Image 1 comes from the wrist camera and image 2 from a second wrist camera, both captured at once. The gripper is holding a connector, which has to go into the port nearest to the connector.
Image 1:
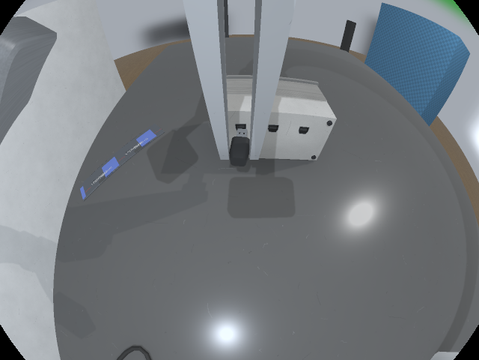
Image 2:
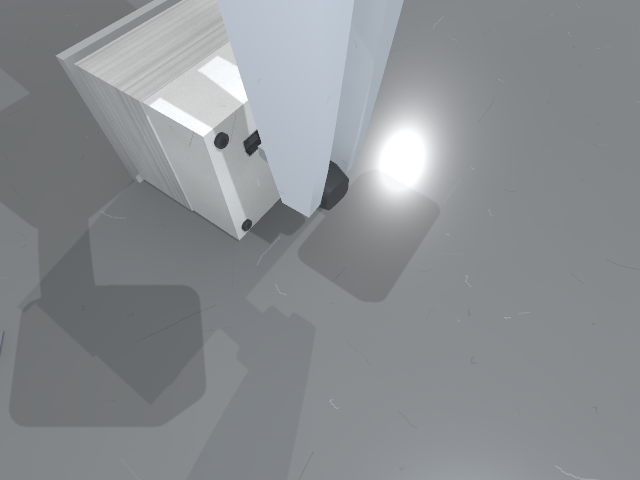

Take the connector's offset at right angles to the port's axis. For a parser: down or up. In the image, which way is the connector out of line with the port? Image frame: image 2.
up
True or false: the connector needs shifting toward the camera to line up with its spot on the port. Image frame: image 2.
True
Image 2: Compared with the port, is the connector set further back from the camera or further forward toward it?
Further back
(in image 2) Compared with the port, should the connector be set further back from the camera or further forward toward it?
Further forward
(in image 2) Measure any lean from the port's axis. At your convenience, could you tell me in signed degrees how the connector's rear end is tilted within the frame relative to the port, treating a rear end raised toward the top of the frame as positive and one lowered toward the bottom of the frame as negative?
-4°
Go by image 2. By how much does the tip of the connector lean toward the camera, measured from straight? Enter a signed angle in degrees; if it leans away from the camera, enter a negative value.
-3°
